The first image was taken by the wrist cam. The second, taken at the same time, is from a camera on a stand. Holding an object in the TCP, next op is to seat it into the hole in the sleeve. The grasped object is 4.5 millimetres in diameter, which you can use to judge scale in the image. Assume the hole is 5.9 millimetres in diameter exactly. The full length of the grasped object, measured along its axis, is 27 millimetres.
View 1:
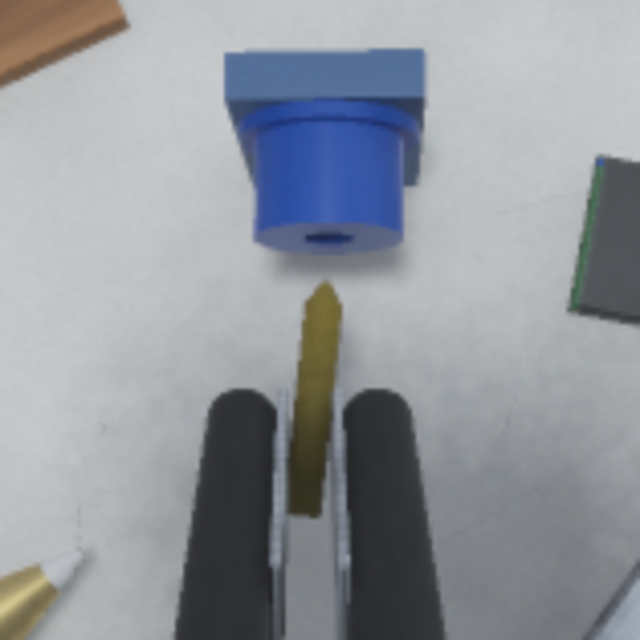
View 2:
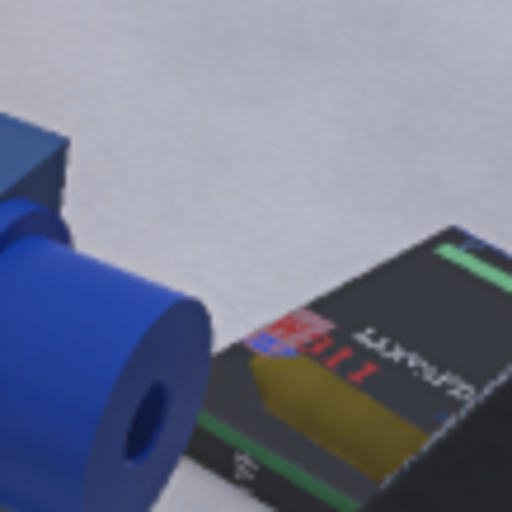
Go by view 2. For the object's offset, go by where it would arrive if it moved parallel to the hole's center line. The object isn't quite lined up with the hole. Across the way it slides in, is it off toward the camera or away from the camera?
toward
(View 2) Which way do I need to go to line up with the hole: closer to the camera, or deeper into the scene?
Deeper into the scene.
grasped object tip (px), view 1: (326, 282)
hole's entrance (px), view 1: (328, 239)
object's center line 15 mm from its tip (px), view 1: (312, 409)
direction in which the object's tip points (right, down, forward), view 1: [0.10, -0.99, 0.10]
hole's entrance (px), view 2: (148, 422)
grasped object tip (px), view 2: (253, 361)
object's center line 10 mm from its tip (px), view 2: (375, 441)
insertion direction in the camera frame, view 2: [-0.83, -0.32, 0.47]
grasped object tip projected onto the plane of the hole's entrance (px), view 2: (161, 324)
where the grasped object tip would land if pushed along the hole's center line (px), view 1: (325, 223)
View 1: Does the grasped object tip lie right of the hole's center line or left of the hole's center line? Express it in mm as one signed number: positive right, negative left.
-0.3
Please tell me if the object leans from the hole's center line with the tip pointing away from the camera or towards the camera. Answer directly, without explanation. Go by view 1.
towards
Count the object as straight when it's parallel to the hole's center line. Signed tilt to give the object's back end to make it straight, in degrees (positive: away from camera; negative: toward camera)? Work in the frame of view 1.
-9°
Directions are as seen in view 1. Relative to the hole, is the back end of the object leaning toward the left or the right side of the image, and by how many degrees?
Toward the left side, 6 degrees
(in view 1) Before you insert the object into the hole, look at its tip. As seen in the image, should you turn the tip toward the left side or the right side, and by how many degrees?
The left side, 6 degrees
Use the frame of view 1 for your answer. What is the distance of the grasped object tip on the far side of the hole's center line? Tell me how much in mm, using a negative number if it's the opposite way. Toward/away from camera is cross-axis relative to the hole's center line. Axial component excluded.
-8.2
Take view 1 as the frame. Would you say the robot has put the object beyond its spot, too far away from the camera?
No
